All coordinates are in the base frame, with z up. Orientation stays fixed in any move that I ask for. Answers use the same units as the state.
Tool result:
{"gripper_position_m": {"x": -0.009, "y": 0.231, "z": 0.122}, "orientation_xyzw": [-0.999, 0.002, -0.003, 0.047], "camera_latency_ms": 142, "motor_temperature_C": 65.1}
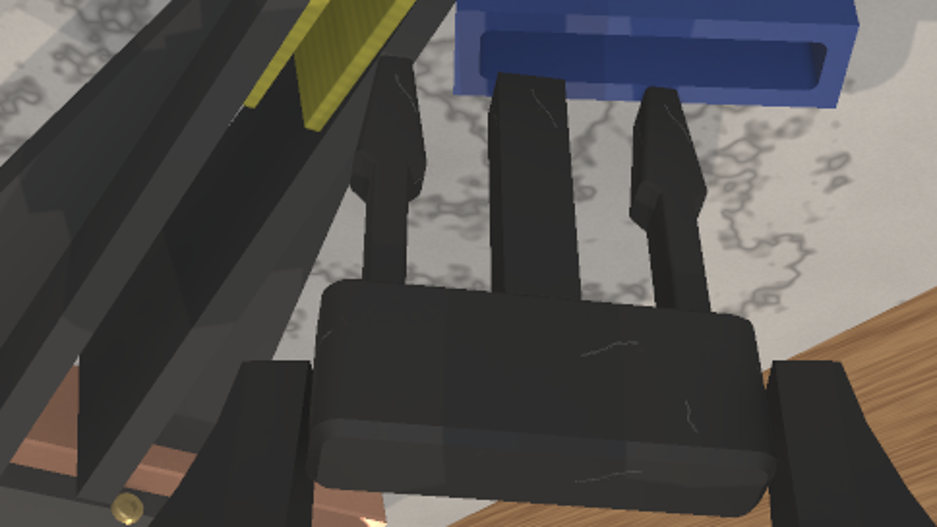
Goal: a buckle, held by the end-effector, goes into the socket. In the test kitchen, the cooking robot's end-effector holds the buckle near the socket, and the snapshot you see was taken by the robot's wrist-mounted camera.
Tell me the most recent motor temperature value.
65.1 C
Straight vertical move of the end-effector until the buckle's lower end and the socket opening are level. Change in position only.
{"x": 0.000, "y": 0.000, "z": -0.001}
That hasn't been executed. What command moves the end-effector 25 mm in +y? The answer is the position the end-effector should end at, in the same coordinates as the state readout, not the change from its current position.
{"x": -0.009, "y": 0.256, "z": 0.122}
